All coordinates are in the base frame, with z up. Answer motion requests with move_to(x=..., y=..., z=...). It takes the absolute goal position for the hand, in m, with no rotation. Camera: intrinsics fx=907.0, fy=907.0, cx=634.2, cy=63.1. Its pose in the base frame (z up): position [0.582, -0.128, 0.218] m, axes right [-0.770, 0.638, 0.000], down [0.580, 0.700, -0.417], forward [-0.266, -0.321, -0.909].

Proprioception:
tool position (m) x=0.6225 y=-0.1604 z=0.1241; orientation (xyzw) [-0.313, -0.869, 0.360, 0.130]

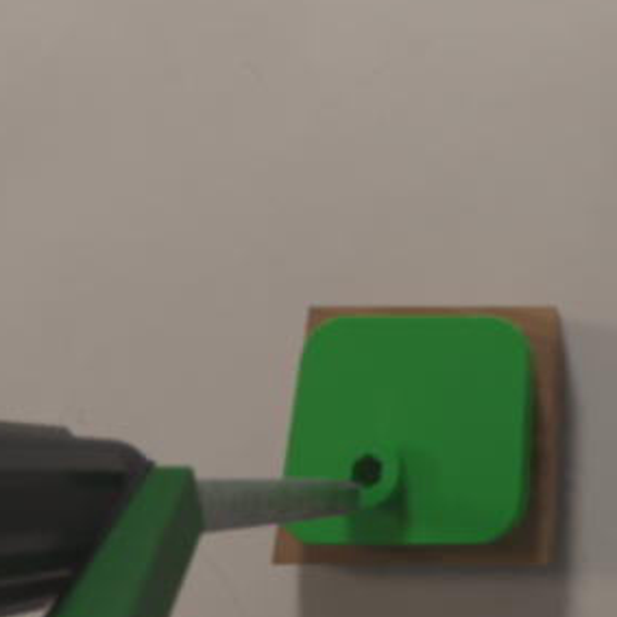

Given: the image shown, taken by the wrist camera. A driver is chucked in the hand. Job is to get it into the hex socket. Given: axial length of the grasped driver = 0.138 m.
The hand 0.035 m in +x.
move_to(x=0.6575, y=-0.1604, z=0.1241)
